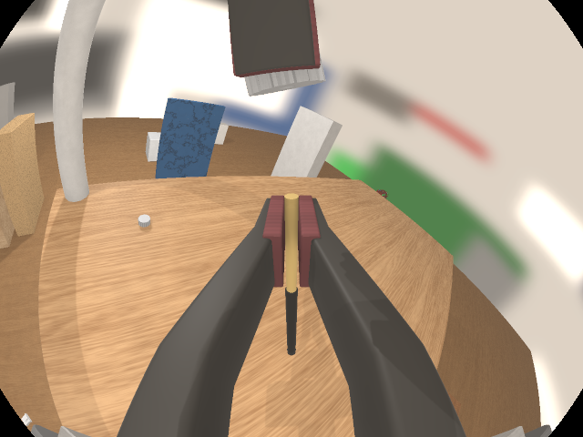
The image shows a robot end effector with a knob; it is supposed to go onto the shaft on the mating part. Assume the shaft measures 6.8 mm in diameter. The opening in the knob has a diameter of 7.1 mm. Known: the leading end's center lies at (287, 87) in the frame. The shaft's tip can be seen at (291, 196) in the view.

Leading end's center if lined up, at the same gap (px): (291, 88)
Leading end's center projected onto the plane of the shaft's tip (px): (287, 199)
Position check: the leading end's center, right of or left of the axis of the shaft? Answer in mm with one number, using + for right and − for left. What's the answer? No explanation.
-1.7
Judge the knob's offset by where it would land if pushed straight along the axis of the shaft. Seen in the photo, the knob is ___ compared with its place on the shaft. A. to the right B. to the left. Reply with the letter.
B
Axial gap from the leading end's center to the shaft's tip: 49.5 mm
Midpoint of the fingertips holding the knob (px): (285, 77)
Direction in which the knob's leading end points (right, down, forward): [0.20, 0.84, 0.51]
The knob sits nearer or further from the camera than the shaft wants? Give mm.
Nearer, 3.2 mm.
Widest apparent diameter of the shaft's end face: 14 px
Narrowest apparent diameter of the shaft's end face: 6 px
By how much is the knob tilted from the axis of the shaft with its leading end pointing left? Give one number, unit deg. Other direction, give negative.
-12
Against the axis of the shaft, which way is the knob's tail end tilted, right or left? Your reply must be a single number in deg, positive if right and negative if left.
-12
